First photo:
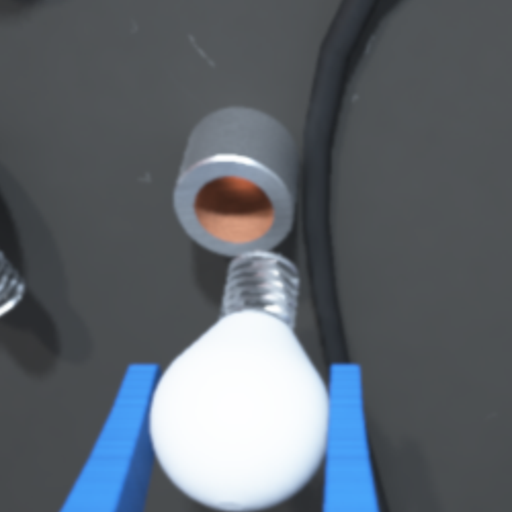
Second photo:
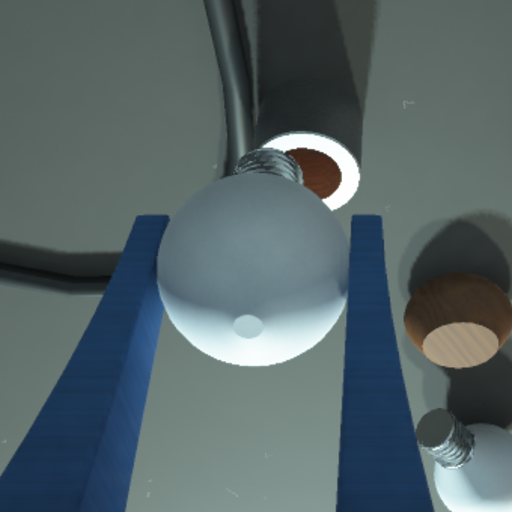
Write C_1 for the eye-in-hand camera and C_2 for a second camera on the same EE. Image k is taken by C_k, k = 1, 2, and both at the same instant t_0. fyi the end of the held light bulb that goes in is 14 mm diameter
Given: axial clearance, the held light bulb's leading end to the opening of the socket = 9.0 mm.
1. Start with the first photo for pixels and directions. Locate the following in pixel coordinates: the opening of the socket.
[234, 210]
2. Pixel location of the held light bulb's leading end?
[264, 271]
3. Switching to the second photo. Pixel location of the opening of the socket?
[305, 175]
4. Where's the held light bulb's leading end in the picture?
[268, 177]
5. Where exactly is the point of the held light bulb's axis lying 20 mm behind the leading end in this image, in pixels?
[261, 230]
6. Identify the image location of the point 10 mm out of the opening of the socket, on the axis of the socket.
[301, 209]
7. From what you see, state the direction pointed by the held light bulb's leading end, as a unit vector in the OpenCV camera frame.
[-0.06, -0.52, 0.85]
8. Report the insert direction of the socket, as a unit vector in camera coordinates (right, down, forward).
[0.00, -0.73, 0.69]
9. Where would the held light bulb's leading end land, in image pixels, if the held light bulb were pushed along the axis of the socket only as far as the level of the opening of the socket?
[272, 147]
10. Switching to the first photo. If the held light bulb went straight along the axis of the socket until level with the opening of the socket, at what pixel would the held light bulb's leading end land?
[268, 242]
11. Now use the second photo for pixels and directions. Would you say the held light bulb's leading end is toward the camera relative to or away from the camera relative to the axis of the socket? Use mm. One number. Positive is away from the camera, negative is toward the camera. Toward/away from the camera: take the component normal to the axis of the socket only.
-6.5
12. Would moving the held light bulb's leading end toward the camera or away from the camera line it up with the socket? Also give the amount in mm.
6.5 mm away
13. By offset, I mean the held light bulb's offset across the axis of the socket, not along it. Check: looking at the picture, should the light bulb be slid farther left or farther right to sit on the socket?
Farther right
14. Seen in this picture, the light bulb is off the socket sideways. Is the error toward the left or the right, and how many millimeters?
Toward the left, 7.3 mm
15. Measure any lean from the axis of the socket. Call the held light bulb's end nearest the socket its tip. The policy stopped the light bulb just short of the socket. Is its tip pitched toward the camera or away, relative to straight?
Its tip is pitched away from the camera.
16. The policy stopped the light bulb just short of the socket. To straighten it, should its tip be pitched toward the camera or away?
Its tip should be pitched toward the camera.
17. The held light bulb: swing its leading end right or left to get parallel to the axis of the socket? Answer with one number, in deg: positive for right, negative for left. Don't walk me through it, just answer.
0.8
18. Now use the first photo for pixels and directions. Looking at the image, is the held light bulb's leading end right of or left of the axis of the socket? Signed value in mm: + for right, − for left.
7.6
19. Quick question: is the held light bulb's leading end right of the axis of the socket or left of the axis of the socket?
right
